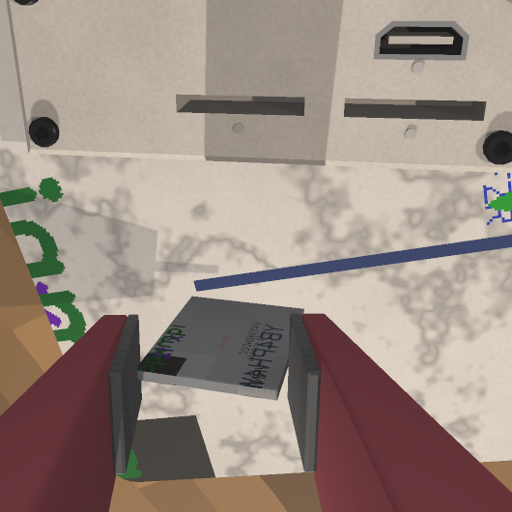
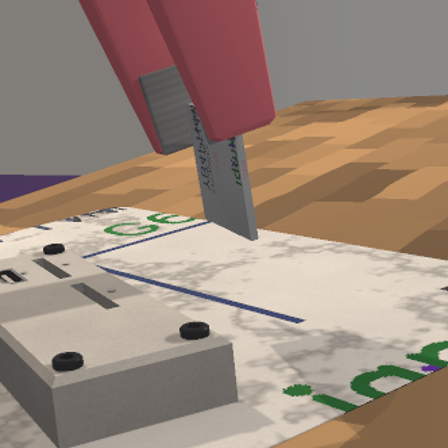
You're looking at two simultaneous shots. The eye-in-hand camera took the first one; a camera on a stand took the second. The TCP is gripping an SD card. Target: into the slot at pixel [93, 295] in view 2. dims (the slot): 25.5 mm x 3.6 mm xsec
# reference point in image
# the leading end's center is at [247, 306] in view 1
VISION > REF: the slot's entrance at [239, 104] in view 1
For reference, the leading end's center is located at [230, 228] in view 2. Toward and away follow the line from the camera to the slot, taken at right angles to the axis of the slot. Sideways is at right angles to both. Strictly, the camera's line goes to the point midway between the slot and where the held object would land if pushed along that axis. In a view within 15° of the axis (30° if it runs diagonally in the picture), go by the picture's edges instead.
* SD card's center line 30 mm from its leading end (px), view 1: [207, 378]
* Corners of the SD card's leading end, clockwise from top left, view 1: [192, 295], [304, 308], [303, 317], [192, 304]
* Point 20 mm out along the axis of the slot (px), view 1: [220, 129]
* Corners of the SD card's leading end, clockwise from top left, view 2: [205, 219], [212, 217], [258, 239], [251, 241]
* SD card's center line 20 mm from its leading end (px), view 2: [218, 154]
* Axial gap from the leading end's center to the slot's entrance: 8.4 mm
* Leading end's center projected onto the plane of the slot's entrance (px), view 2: [234, 260]
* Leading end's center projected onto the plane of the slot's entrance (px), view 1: [252, 287]

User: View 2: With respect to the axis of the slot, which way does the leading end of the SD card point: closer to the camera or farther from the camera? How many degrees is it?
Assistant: Farther, 6°

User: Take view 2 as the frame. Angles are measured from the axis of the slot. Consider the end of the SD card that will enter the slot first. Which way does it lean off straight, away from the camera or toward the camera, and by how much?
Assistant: Away from the camera, 6°

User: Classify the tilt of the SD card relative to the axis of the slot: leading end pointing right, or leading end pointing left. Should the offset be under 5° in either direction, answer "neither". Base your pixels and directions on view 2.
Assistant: neither

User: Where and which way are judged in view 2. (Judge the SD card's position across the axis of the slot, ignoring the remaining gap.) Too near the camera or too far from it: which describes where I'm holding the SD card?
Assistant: Too far from it.

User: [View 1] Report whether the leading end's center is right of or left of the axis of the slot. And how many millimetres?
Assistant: Right, 17.3 mm

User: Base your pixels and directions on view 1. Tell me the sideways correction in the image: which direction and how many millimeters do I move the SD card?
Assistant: Left, 17.3 mm
